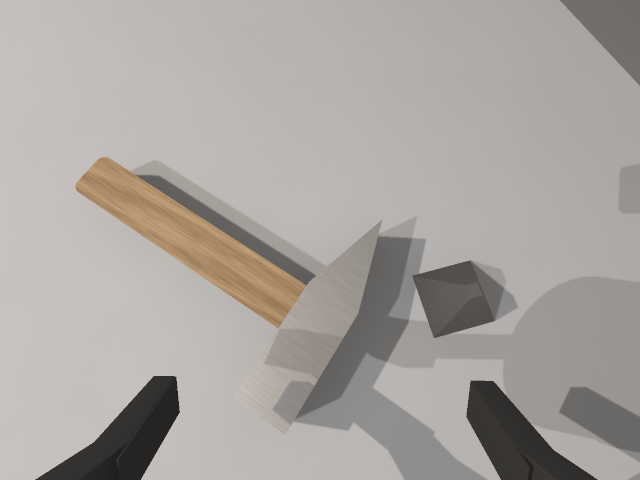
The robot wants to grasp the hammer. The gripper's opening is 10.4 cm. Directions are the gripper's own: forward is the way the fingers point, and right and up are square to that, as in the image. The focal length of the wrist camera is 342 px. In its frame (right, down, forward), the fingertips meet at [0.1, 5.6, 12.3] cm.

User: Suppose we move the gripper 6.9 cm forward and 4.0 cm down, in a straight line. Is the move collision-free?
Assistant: No.

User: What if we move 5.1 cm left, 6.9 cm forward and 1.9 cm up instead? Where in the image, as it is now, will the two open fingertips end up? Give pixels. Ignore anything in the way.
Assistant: [135, 279] and [325, 281]

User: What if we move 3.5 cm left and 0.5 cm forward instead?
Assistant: [91, 383] and [367, 387]

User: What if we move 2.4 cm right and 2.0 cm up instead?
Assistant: [242, 345] and [544, 349]

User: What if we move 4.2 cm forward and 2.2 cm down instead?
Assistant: [217, 376] and [428, 380]
